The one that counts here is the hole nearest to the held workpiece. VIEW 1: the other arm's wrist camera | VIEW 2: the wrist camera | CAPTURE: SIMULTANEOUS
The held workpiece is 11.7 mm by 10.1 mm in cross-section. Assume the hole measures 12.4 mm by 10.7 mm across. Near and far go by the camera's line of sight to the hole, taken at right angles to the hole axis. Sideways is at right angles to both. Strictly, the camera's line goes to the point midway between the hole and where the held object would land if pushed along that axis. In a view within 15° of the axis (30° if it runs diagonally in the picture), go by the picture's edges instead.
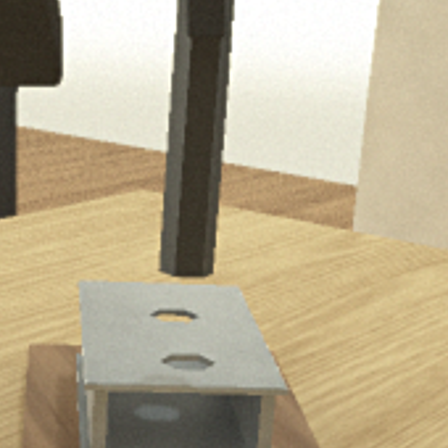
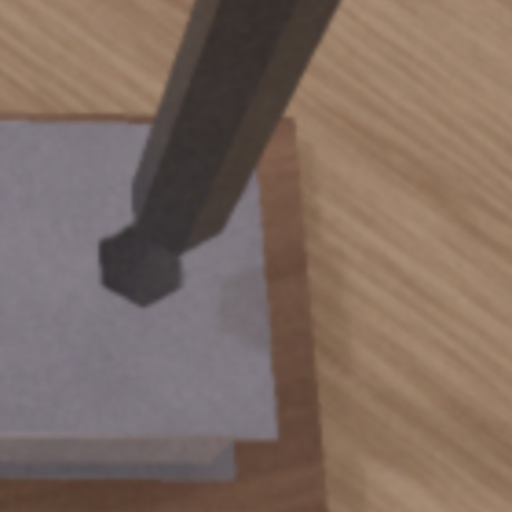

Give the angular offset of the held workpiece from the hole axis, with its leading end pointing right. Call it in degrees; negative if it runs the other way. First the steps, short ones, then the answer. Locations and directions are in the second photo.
Leading end at [176, 208]
30 mm back along its center line: [235, 69]
If it were straight, that would be at [248, 74]
The difference has a component of 13.3 px left
At about 10.69 px/mm, that's 13.3 / 10.69 = 1.2 mm
Its rear end leans asin(1.2 / 30) = 2° that way, so its leading end points right
Final answer: 2

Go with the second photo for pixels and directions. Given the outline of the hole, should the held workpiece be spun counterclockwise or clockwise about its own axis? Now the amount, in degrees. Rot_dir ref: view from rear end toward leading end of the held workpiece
0°

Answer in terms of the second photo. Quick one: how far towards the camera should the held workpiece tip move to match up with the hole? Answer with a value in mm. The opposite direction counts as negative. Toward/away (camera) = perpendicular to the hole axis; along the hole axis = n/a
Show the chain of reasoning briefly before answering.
The second photo: leading end at [176, 208], hole at [141, 263]
The first photo: leading end at [186, 272], hole at [187, 362]
Let g be the gap along the axis, d the offset away from the second photo's camera, and s the offset to the right in the second photo
s ≈ 0.7 mm
In the second photo it looks 7.2 mm out along the axis: 0.43 g + 0.9 d = 7.2
In the first photo it looks 18.8 mm out along the axis: 0.95 g - 0.11 d - 0.29 s = 18.8
Solving: g = 19.8 mm, d = -1.5 mm
Final answer: -1.5
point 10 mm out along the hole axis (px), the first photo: [190, 317]
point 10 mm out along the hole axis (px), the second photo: [158, 231]
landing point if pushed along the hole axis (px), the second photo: [141, 274]
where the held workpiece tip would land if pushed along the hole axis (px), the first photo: [180, 361]
